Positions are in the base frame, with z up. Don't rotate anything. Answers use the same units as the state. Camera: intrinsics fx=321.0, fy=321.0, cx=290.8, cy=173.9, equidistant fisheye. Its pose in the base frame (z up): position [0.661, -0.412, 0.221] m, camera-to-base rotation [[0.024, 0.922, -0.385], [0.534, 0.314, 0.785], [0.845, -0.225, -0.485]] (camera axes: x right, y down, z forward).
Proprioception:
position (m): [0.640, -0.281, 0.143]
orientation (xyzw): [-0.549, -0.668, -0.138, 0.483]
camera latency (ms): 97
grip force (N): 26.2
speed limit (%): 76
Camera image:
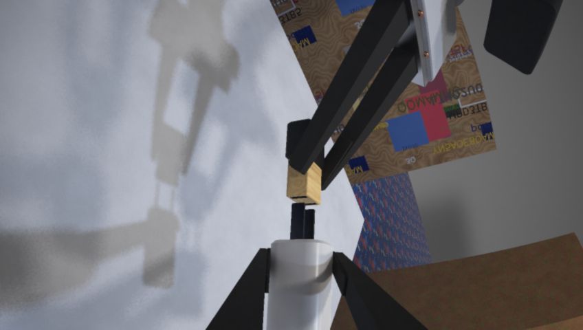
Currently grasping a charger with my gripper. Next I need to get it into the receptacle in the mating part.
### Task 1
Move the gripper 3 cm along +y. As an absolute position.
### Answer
[0.640, -0.251, 0.143]
